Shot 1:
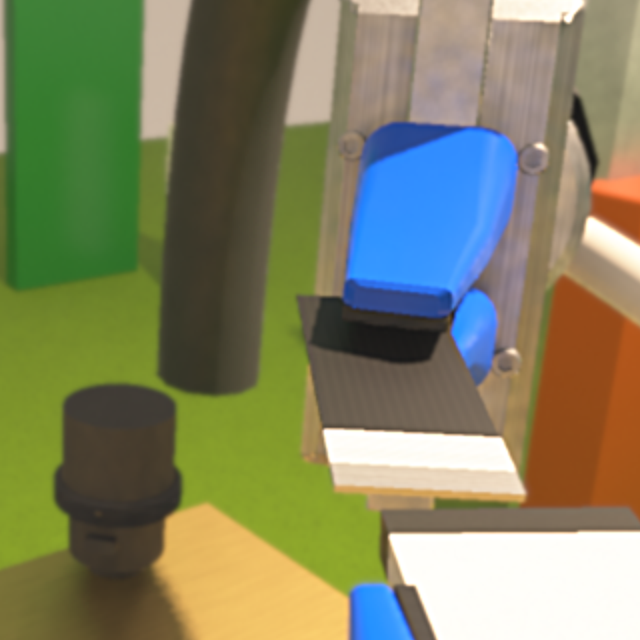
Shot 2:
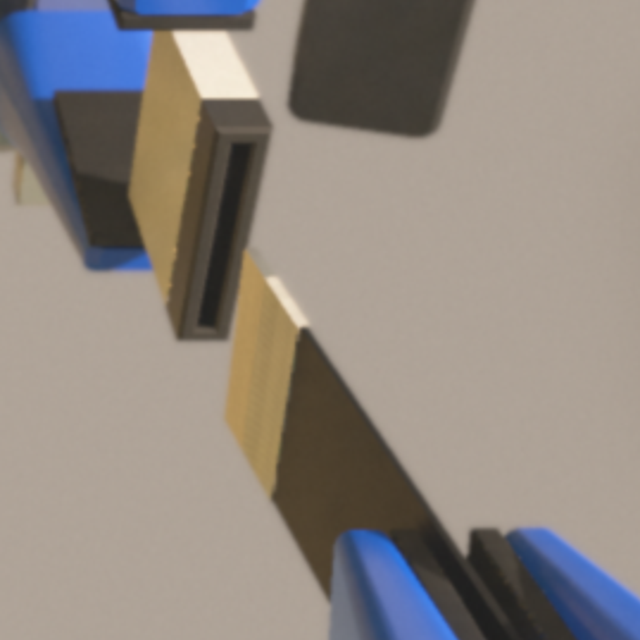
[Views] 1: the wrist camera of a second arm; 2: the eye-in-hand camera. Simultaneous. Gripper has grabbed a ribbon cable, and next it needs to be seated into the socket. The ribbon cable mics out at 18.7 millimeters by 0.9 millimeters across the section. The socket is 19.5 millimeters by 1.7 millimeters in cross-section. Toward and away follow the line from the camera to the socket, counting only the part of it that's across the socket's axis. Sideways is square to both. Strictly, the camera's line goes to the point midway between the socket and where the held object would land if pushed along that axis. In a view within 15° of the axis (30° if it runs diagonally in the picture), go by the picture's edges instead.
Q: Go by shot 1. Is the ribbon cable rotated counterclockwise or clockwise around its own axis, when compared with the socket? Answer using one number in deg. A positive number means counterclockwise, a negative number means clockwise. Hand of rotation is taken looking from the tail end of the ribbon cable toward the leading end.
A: +4

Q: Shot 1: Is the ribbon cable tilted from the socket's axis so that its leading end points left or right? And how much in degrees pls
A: 4° left

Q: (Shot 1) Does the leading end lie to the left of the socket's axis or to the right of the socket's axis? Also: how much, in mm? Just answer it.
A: 4.5 mm left

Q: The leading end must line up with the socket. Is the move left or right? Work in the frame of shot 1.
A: right

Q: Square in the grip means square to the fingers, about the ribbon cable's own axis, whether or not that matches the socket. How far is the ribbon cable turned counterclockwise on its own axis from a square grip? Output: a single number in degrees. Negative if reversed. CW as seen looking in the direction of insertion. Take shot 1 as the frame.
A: 0

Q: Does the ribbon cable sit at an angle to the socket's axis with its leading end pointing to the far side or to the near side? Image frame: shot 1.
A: far side

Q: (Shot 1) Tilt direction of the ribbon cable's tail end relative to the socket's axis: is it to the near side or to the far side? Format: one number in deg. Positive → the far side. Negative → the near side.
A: -7

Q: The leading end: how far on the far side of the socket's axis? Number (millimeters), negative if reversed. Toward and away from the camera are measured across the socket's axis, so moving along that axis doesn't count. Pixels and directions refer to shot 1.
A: -3.1

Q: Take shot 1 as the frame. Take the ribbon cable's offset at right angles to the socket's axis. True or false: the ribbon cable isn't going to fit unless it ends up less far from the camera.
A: False
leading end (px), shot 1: [429, 493]
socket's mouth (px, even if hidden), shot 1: [500, 529]
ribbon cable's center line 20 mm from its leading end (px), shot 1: [396, 389]
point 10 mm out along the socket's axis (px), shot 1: [474, 480]
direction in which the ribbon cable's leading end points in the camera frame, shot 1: [-0.04, 0.46, -0.89]
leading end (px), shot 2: [238, 336]
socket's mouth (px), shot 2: [223, 242]
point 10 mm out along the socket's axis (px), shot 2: [253, 317]
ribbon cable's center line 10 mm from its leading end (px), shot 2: [288, 418]
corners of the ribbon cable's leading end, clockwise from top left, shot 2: [244, 248], [255, 246], [233, 416], [223, 418]
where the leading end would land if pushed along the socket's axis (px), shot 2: [222, 292]
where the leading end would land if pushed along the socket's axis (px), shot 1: [442, 522]

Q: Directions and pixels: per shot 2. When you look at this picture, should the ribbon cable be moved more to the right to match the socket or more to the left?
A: right

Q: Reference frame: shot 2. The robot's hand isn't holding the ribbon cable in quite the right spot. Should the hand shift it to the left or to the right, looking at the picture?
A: It should shift it to the right.
